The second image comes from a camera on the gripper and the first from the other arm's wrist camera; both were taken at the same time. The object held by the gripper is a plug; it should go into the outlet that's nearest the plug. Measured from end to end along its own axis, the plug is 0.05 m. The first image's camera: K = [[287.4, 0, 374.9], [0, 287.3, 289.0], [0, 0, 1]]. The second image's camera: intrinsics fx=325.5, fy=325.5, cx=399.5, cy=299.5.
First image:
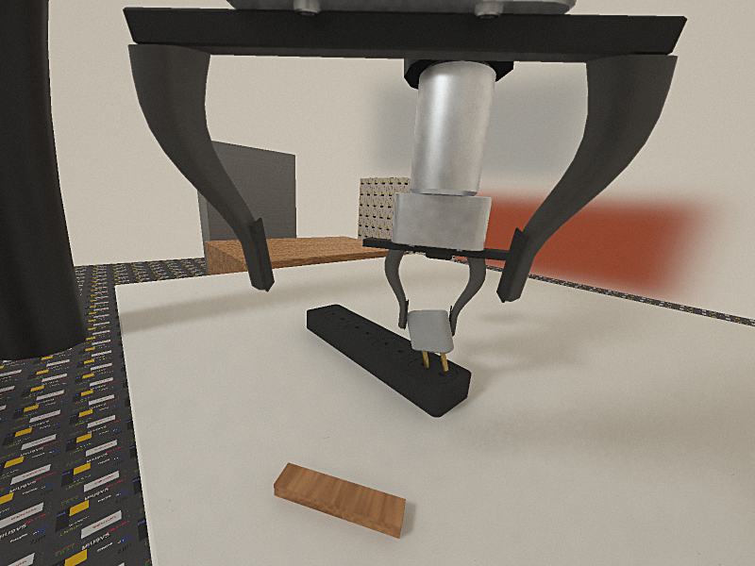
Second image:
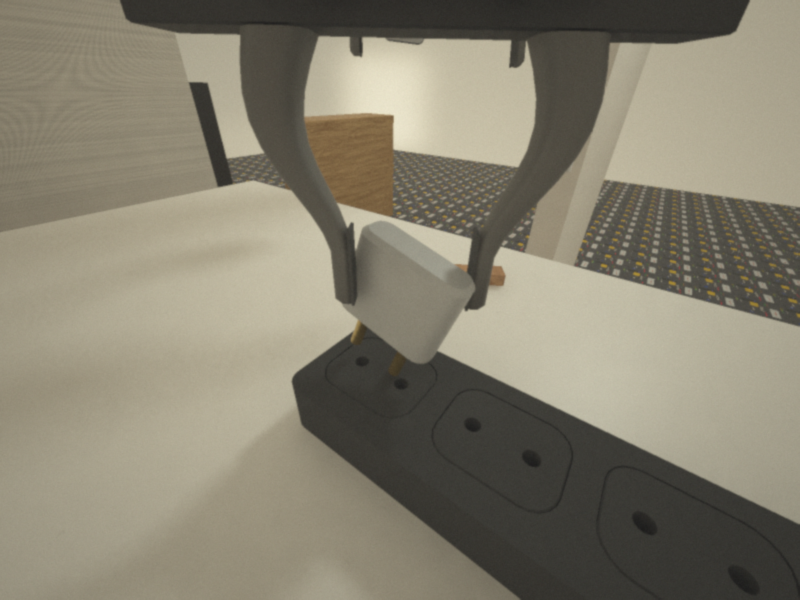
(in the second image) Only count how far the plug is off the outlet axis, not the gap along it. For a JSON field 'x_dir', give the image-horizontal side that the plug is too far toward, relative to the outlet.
left
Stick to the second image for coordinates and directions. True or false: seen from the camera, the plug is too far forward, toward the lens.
False
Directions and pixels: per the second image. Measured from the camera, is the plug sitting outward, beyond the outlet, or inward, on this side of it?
Outward
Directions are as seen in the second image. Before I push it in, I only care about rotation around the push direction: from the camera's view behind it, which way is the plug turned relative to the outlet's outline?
Counterclockwise
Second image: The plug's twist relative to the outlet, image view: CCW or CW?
CCW
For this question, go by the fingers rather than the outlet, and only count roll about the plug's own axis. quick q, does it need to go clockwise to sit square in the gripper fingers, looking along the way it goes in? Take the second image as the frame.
no
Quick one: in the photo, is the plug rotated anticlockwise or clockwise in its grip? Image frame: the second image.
It's rotated clockwise in its grip.
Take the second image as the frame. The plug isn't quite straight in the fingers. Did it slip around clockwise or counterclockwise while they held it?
It slipped around clockwise, 32 degrees.
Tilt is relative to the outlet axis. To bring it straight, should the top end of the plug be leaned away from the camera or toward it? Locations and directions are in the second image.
Lean it 9 degrees away from the camera.
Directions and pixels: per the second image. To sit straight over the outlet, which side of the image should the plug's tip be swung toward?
Right
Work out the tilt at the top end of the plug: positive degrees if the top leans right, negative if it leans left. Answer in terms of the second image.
+16°
